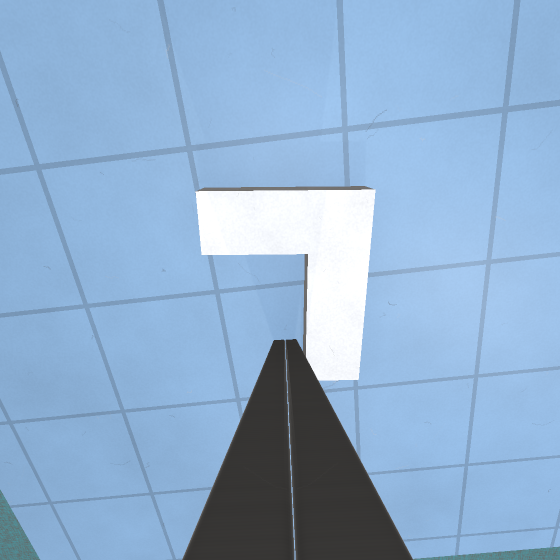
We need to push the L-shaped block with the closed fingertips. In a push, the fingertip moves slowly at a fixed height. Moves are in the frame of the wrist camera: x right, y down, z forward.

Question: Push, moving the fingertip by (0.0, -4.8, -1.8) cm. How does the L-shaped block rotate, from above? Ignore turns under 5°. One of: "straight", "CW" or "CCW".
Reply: CW

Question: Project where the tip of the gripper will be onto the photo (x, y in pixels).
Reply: (285, 219)

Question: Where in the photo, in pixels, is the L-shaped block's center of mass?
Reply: (308, 266)
